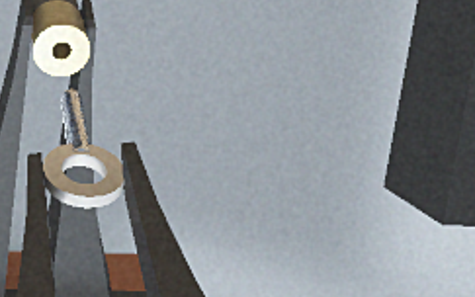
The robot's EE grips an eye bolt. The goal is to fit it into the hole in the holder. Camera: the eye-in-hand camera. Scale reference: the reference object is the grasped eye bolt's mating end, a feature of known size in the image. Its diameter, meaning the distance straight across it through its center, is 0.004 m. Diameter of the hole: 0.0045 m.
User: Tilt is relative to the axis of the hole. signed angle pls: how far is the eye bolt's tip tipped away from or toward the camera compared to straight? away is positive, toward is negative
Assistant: -4°
